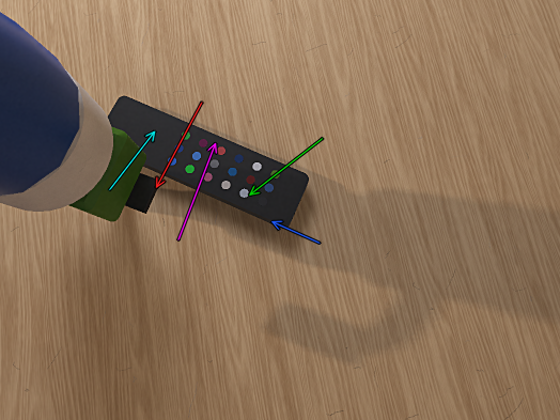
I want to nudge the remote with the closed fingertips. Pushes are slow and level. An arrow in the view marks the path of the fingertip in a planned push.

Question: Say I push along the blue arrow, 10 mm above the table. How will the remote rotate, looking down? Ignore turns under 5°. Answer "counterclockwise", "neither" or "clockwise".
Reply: neither
